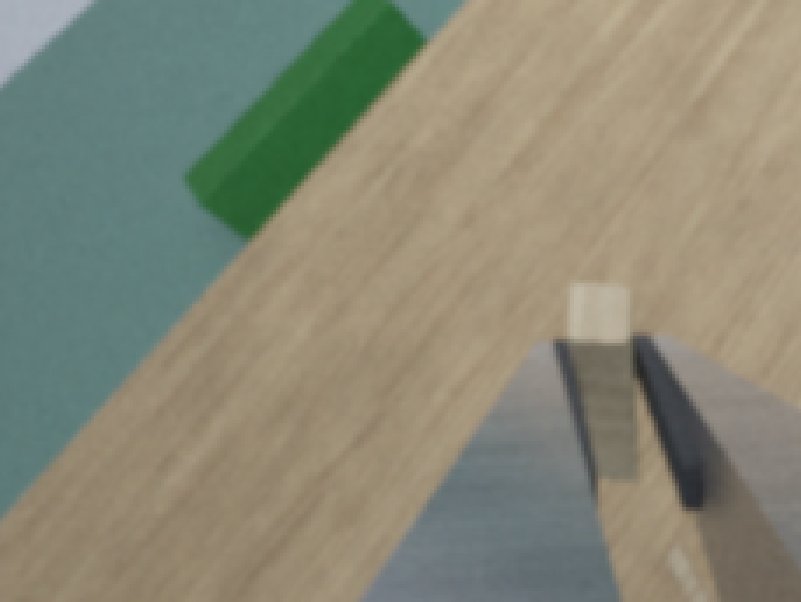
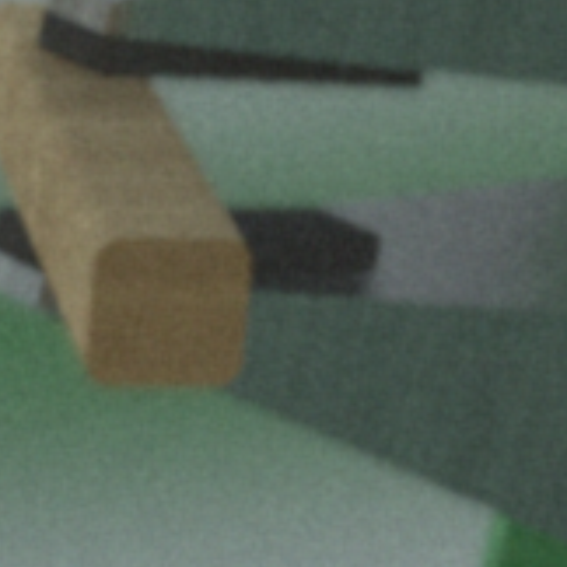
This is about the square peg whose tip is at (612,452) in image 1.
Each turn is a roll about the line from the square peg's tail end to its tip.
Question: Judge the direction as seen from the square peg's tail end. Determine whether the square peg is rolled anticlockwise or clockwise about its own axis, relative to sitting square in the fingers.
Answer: Clockwise
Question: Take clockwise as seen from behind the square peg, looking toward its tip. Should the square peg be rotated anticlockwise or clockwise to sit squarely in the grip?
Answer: Anticlockwise
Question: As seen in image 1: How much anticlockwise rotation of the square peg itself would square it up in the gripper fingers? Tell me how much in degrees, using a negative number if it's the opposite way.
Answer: +11
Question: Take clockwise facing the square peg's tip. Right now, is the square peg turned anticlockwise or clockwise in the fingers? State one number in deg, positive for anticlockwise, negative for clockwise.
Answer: +11
